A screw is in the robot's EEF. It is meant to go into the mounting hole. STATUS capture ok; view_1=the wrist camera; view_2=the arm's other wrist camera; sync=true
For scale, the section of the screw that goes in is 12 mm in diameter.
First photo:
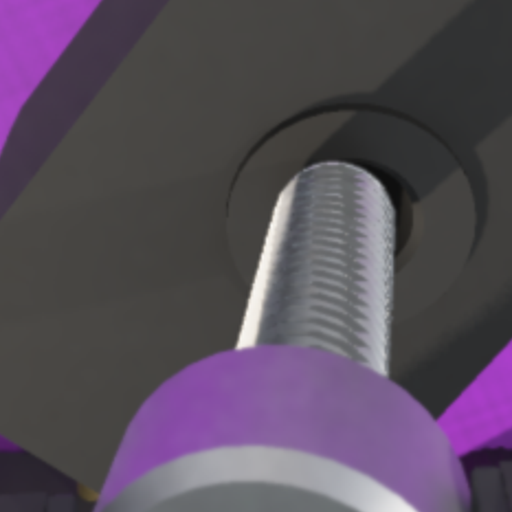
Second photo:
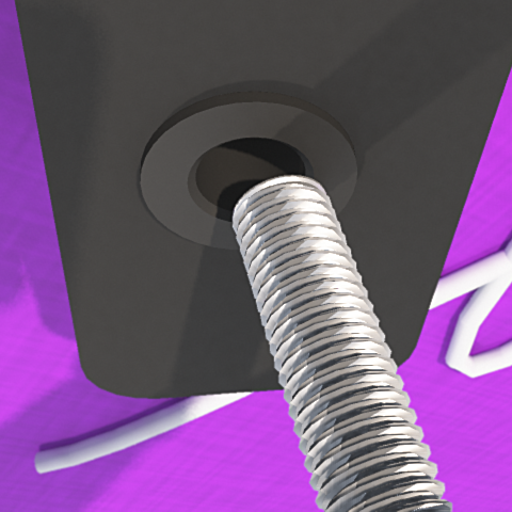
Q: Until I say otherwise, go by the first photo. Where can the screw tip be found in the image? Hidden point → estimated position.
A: [335, 215]
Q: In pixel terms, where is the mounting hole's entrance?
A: [350, 224]
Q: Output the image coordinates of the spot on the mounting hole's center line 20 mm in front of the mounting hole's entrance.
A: [369, 343]
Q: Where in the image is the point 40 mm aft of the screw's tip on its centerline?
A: [298, 453]
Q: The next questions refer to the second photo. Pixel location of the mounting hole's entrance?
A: [251, 182]
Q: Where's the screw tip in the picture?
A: [279, 206]
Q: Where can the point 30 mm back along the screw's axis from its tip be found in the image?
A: [357, 429]
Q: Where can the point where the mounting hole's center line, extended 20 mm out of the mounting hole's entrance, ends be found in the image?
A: [264, 320]
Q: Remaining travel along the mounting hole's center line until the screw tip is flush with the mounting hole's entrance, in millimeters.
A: 3 mm
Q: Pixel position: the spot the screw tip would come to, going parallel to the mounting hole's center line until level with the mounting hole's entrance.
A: [277, 188]
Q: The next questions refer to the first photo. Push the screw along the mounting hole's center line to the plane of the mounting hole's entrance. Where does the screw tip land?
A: [333, 200]
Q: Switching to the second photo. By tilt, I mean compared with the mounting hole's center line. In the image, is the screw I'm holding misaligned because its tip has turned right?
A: No
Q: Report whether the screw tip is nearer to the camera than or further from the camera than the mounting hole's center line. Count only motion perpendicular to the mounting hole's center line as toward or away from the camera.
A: Further
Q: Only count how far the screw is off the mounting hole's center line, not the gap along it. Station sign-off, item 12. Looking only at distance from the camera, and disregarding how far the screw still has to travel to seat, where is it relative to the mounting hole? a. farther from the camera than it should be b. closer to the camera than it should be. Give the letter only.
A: a
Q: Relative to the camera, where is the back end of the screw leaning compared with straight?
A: Away from the camera
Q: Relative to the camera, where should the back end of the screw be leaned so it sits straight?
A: Toward the camera
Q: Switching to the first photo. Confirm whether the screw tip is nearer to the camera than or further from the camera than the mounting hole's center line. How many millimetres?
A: Nearer, 3 mm
